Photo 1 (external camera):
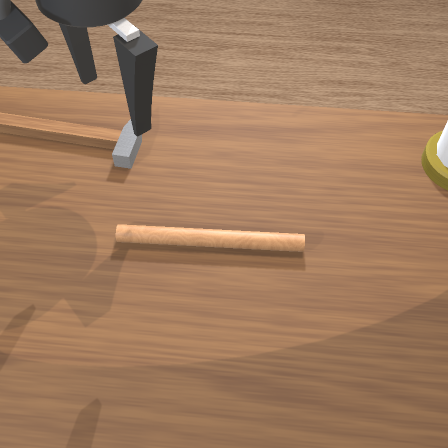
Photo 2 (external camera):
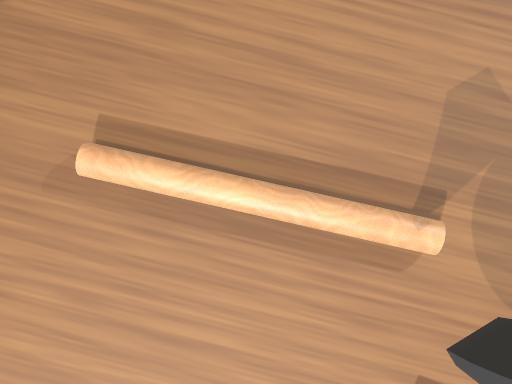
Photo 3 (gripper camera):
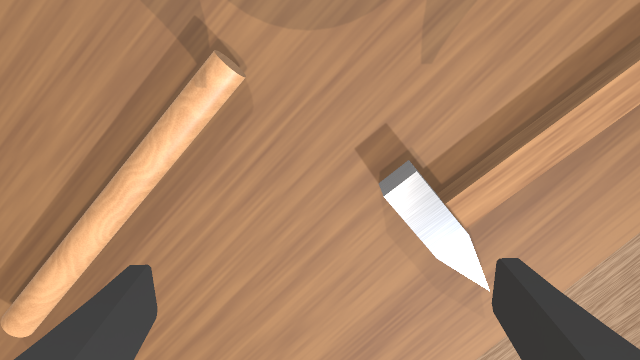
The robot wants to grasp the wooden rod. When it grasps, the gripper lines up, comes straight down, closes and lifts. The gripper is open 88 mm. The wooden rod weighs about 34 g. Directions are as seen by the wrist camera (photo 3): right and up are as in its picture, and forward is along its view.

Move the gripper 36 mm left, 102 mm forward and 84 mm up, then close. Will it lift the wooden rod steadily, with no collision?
No

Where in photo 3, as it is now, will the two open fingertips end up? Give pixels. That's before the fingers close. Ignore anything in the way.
[158, 65] and [338, 62]
